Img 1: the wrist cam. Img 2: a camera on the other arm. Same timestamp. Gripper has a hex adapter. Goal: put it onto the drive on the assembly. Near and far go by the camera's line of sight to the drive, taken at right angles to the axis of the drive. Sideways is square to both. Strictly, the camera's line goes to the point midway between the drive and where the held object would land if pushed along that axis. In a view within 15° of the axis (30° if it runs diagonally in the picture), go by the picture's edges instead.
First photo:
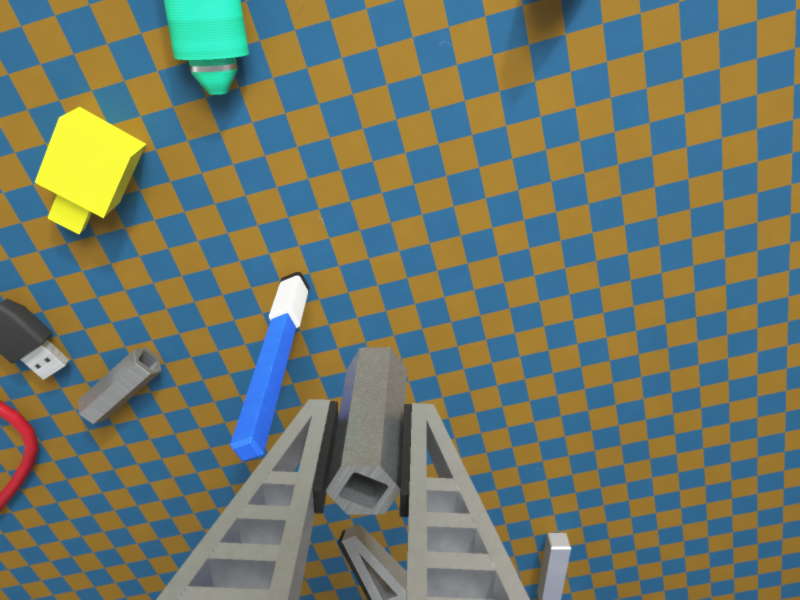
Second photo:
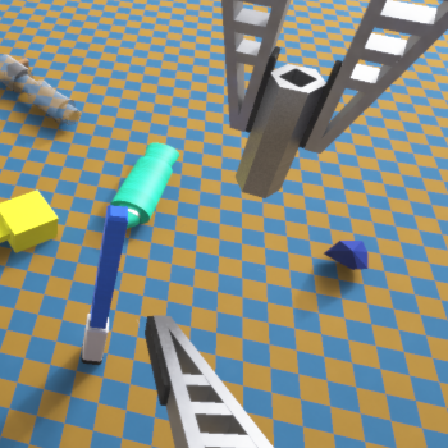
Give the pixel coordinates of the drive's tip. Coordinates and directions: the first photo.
(246, 452)

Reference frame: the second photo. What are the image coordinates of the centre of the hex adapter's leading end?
(257, 183)

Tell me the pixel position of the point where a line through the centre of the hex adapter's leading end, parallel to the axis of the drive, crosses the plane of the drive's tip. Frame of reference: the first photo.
(377, 357)

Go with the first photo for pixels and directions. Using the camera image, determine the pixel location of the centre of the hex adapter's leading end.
(376, 368)

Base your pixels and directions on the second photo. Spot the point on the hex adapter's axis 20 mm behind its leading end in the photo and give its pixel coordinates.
(277, 129)

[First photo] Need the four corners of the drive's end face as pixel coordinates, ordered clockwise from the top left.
(231, 448), (250, 441), (260, 456), (242, 462)

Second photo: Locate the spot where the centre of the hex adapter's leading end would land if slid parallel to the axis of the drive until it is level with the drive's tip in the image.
(252, 193)

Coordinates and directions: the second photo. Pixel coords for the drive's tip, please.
(118, 211)

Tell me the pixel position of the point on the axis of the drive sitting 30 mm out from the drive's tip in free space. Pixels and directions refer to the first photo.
(216, 552)

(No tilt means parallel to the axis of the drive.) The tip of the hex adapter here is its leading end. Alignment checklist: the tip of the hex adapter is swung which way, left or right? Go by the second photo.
right

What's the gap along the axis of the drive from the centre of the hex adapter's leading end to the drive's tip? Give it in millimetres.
4.1 mm

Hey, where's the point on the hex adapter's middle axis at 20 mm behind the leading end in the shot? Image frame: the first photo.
(370, 429)

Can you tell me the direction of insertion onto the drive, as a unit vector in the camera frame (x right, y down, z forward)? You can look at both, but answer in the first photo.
[-0.01, -0.48, 0.88]

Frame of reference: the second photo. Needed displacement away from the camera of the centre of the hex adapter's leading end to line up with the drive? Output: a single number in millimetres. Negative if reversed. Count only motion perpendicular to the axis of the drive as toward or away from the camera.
-23.8

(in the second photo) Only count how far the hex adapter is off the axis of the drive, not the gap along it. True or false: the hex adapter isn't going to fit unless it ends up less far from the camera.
True

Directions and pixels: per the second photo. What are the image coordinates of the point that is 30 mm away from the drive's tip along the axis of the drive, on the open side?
(132, 129)

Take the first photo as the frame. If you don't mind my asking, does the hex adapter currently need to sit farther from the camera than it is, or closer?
farther

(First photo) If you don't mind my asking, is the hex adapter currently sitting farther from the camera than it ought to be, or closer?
closer
